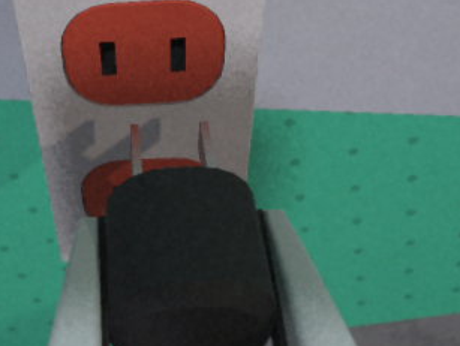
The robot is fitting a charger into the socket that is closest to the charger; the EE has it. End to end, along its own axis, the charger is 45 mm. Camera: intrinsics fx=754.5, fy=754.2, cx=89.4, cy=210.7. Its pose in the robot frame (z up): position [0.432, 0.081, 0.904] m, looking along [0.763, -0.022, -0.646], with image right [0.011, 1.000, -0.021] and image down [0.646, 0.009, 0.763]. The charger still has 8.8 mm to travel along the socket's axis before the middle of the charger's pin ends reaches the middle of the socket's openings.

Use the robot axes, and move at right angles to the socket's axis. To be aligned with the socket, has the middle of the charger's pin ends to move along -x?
Yes

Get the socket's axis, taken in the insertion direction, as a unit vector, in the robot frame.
[0.00, 0.00, -1.00]

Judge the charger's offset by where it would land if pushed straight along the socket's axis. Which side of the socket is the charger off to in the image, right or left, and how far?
Right, 3.9 mm

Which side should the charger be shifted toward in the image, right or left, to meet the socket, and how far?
Left, 3.9 mm

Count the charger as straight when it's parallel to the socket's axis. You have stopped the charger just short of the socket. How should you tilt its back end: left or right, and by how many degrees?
Left, 2°

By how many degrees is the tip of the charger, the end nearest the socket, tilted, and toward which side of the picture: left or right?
2° to the left
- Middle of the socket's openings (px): x=142, y=57
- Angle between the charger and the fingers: 5 deg

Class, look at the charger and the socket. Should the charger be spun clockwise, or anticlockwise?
anticlockwise

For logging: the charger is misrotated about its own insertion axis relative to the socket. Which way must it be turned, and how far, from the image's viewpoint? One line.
counterclockwise 2 degrees

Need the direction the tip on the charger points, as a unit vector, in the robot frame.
[0.00, -0.04, -1.00]

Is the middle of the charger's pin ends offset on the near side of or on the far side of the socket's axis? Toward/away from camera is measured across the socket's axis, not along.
Far side

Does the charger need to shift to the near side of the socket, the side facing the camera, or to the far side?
near
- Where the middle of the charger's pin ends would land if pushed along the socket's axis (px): x=166, y=102

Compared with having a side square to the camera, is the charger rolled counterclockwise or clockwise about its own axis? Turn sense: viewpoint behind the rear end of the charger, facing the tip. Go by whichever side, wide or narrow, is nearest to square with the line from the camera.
Clockwise
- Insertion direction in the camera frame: [0.02, -0.76, 0.65]
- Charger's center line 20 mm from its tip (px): x=178, y=216

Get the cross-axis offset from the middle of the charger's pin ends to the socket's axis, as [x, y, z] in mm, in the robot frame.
[-10.9, -4.9, 0.0]

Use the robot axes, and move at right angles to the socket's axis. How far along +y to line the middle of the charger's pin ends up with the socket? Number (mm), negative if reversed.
-4.9
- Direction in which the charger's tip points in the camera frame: [-0.02, -0.76, 0.65]
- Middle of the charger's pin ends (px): x=168, y=133
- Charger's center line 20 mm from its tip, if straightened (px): x=173, y=216
